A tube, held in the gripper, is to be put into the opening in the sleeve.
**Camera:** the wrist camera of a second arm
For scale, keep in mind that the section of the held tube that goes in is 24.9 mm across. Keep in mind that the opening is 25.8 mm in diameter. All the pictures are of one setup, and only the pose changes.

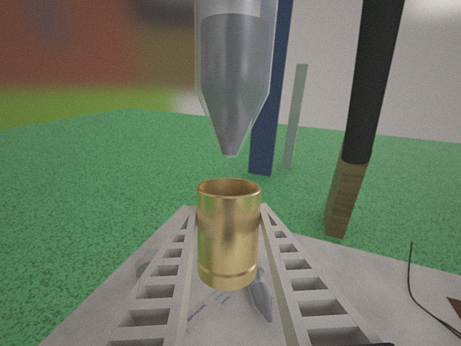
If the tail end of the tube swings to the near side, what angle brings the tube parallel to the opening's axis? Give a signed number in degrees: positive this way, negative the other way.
-5
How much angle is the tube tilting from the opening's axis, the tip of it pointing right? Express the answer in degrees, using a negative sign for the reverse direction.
-1

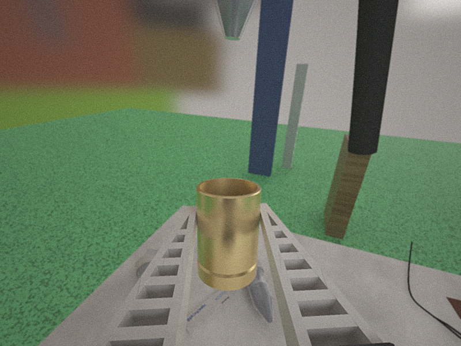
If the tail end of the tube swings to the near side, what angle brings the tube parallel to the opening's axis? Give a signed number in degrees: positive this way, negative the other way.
-7
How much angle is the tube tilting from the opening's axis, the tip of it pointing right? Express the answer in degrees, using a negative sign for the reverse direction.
-3

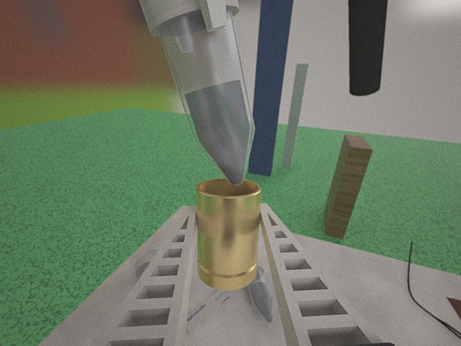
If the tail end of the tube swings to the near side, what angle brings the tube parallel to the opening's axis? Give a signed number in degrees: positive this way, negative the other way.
-12
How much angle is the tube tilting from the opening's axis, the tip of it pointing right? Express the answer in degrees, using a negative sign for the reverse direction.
15

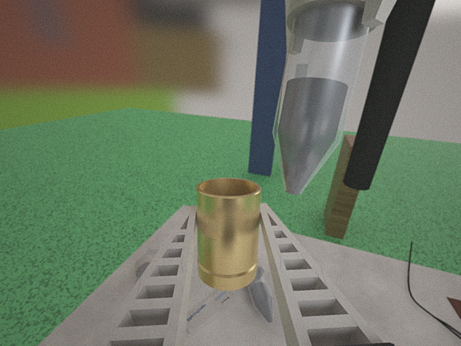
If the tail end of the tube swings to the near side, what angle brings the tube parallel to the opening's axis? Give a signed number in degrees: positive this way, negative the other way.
3
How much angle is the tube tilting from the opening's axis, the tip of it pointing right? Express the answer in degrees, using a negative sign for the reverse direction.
-7

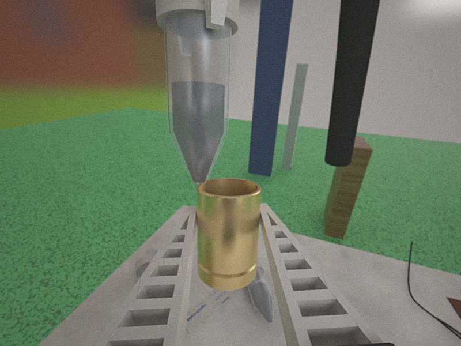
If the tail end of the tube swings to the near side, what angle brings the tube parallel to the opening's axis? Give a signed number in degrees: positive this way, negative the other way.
-2
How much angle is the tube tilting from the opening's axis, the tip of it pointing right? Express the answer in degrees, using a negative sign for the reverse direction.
-1

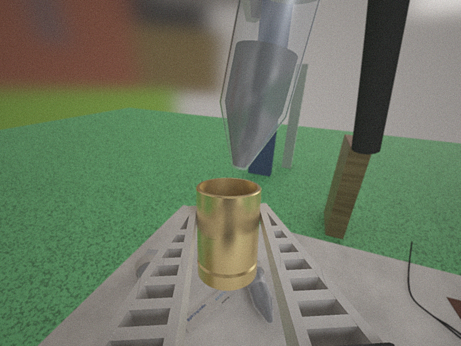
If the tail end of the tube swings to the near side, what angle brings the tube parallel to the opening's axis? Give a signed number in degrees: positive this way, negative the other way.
-4
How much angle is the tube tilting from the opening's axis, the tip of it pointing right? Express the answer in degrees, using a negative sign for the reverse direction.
-11

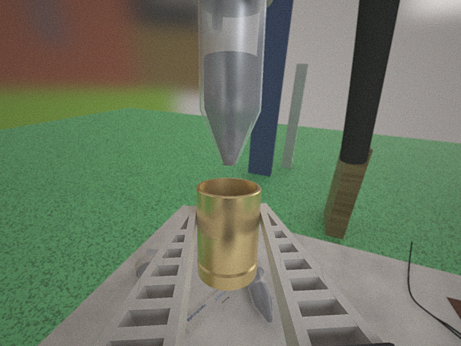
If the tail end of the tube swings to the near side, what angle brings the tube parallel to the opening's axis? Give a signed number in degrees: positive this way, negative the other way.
0
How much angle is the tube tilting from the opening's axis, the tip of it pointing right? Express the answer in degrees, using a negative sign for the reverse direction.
0

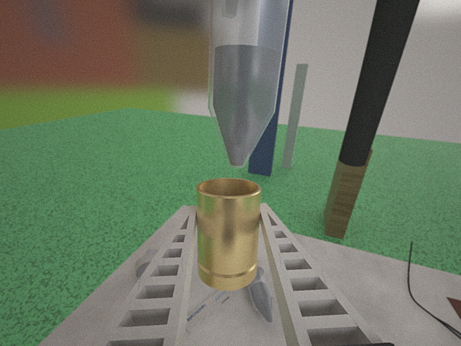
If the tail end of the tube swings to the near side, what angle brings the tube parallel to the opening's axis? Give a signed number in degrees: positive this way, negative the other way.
-7
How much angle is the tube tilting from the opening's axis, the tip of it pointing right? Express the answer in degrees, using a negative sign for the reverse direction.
-3
